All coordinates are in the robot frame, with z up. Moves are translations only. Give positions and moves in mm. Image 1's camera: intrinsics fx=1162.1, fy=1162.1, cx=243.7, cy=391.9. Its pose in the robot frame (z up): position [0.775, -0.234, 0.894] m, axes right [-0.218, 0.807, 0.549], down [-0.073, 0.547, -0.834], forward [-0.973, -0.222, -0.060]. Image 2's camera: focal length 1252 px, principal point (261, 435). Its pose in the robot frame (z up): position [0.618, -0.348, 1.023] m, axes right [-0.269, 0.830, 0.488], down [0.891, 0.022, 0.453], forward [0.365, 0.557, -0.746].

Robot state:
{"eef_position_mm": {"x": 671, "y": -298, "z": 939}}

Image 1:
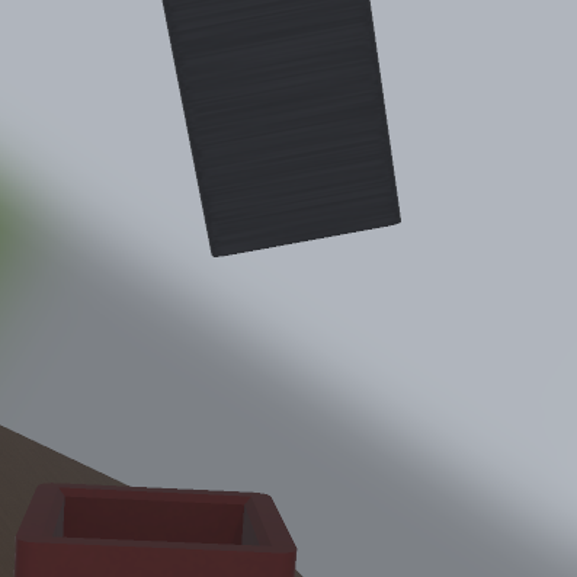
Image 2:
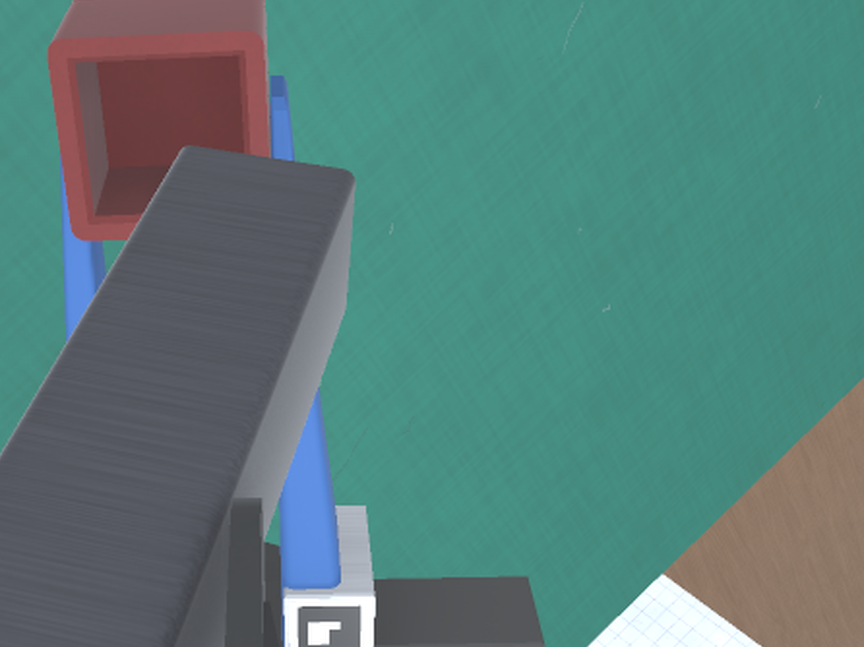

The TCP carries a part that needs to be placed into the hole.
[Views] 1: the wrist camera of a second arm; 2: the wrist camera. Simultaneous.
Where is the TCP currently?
{"x": 671, "y": -298, "z": 939}
